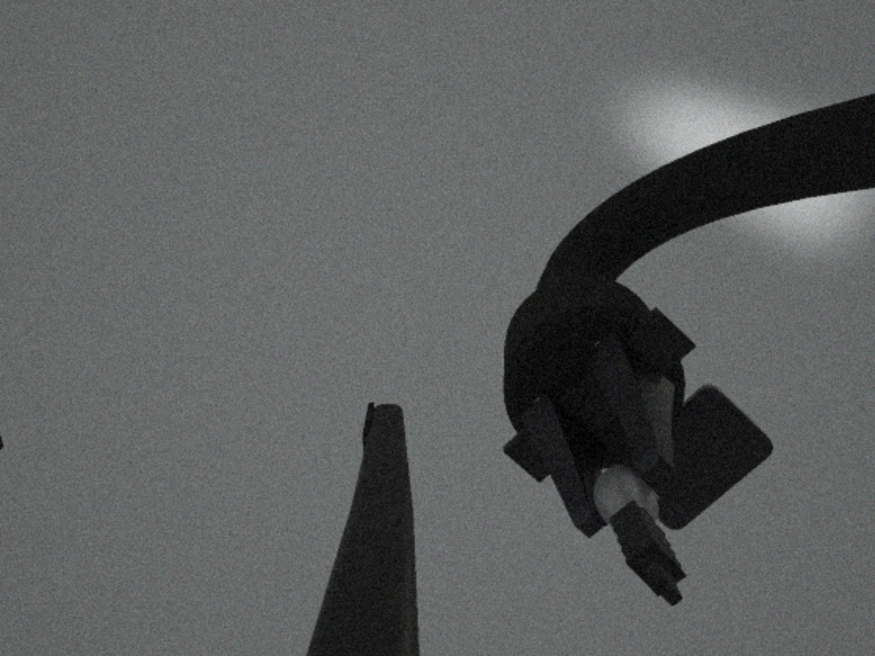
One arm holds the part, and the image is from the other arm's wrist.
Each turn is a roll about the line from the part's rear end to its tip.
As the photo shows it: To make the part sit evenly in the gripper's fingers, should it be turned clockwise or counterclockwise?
Counterclockwise
